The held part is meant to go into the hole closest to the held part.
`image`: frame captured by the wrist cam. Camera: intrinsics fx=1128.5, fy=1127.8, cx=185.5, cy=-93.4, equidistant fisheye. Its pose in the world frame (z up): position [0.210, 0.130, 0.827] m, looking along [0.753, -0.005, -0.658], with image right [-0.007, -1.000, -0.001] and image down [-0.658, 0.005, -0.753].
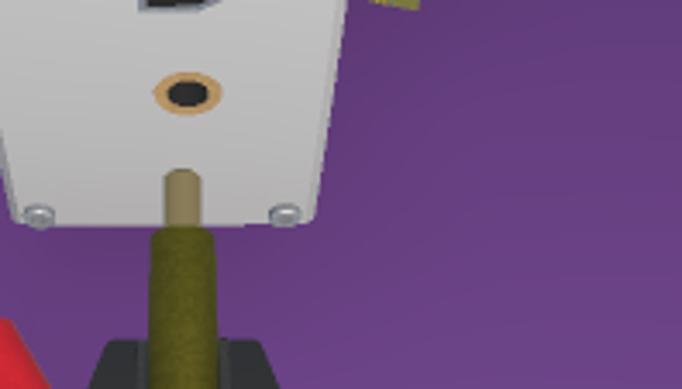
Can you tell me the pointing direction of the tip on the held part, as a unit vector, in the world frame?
[1.00, 0.00, 0.05]
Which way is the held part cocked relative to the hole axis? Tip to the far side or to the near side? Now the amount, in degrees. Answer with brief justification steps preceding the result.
Tip at [182, 175]
30 mm back along its center line: [183, 366]
If it were straight, that would be at [183, 361]
The difference has a component of 4.6 px to the far side
At about 3.26 px/mm, that's 4.6 / 3.26 = 1.4 mm
Its tail end leans asin(1.4 / 30) = 3° that way, so its tip points to the near side
Answer: 3 deg to the near side
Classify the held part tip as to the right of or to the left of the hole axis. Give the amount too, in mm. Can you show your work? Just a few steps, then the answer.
Tip at [182, 175], hole at [187, 94]
Gap along the axis ≈ 9.9 mm
Pushed straight in, it lands at [181, 121]
Its miss has a component of 6.3 px left
Scale that way ≈ 6.77 px/mm
Offset = 6.3 / 6.77 = 0.9 mm
Answer: 0.9 mm left
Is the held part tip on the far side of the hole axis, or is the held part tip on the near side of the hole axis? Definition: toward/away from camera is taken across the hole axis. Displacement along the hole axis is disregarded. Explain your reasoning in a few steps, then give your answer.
Tip at [182, 175], hole at [187, 94]
Gap along the axis ≈ 9.9 mm
Pushed straight in, it lands at [181, 121]
Its miss has a component of 27.8 px to the far side
Scale that way ≈ 4.2 px/mm
Offset = 27.8 / 4.2 = 6.6 mm
Answer: far side
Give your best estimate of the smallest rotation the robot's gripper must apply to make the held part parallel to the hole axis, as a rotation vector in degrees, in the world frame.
[0, 3, 0]
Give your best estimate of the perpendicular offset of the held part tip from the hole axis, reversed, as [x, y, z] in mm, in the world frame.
[0.0, -0.9, 6.6]
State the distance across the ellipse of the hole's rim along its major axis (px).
42
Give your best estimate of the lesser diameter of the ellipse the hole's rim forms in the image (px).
27
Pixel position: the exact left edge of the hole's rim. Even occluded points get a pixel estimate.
[166, 94]
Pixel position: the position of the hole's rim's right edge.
[209, 93]
